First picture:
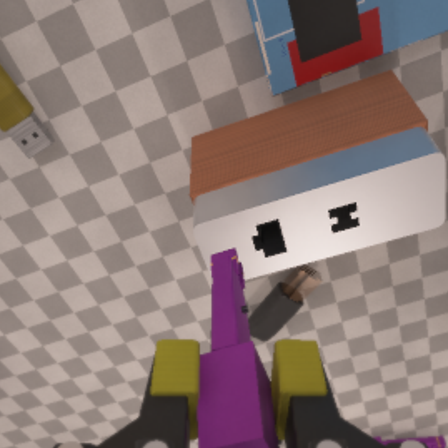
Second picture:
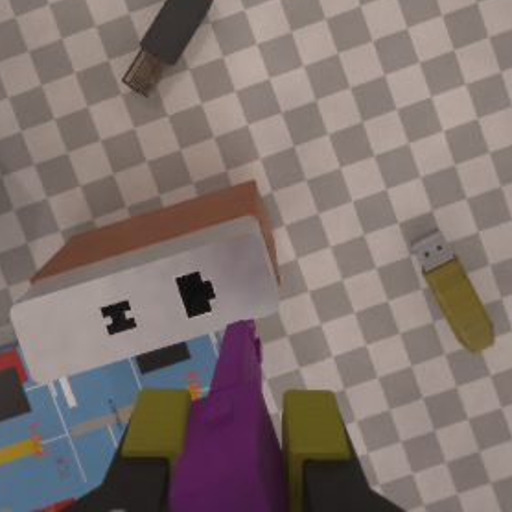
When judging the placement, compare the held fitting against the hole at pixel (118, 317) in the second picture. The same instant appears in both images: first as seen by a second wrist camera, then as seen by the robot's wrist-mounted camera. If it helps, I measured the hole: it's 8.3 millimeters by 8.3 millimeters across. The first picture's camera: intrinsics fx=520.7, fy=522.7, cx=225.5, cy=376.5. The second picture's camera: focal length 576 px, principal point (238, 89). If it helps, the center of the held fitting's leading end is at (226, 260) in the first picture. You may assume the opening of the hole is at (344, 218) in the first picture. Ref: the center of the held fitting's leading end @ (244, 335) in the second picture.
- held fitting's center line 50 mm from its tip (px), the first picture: (237, 402)
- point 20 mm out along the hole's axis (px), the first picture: (357, 256)
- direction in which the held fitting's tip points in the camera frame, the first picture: [-0.05, -0.77, 0.64]
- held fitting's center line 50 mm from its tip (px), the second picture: (235, 465)
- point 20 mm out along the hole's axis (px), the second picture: (100, 354)
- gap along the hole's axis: 16.3 mm
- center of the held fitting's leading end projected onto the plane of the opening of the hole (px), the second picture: (244, 307)
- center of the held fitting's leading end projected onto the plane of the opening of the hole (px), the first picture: (225, 229)
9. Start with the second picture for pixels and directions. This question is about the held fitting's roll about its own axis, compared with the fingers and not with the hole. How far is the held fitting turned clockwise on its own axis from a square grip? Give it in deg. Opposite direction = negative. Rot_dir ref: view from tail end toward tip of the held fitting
-19
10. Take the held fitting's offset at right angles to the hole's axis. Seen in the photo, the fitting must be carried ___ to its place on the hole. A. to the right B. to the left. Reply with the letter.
B
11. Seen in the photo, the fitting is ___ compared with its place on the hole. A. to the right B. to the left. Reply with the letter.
A
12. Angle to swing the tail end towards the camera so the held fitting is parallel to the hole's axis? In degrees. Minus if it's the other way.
-3
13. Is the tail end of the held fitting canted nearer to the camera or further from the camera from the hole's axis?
nearer
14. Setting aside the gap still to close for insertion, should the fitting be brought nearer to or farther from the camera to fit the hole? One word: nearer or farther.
farther
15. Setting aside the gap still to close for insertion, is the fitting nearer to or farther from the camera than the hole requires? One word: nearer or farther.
nearer
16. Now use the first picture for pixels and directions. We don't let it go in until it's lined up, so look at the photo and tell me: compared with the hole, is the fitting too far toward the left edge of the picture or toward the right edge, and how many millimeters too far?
Toward the left edge, 35.4 mm
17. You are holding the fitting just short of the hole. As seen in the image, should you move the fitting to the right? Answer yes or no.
Yes
